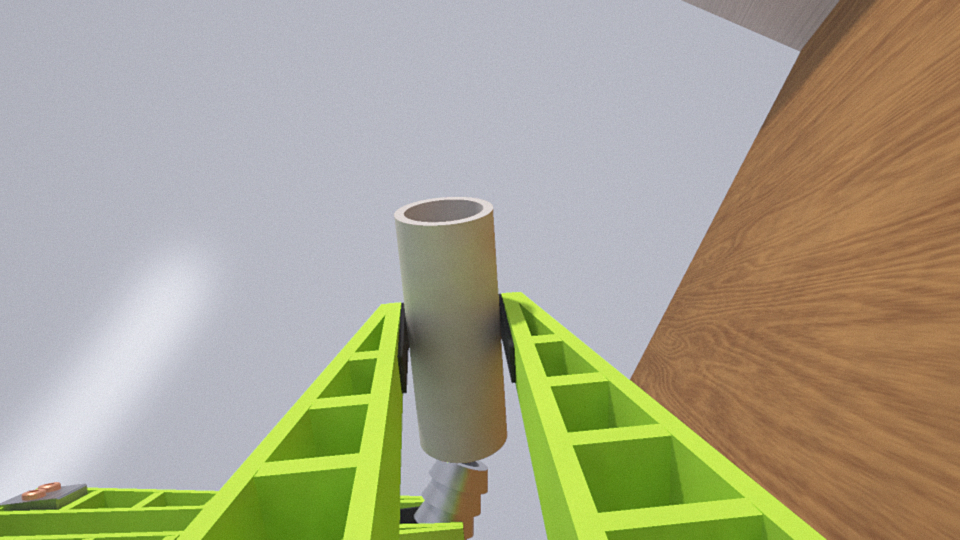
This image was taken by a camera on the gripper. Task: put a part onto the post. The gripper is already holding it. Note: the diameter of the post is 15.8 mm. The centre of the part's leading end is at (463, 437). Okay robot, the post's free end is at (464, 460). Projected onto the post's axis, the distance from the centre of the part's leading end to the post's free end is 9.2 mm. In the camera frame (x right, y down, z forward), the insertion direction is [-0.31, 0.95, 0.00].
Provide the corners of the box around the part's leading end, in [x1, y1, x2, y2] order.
[420, 414, 507, 463]

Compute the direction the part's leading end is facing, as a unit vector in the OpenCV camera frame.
[0.07, 0.93, 0.36]

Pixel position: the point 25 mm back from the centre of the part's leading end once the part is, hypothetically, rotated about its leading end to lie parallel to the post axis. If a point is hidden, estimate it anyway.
(497, 333)

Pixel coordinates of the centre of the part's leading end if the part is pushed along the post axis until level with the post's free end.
(451, 475)

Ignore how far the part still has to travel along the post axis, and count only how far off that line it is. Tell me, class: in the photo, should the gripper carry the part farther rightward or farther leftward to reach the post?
It should carry it farther rightward.

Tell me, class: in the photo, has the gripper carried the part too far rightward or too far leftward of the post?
It has carried it too far leftward.

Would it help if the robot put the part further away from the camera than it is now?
Yes

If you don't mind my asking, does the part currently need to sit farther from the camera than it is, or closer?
farther

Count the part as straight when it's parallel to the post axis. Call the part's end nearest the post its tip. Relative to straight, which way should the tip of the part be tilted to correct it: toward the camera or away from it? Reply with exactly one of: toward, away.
toward

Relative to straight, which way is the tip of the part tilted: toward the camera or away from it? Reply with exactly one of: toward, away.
away

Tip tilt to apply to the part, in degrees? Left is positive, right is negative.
+19.4°

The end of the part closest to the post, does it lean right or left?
It leans right.

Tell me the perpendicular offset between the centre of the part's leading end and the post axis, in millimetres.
17.8 mm
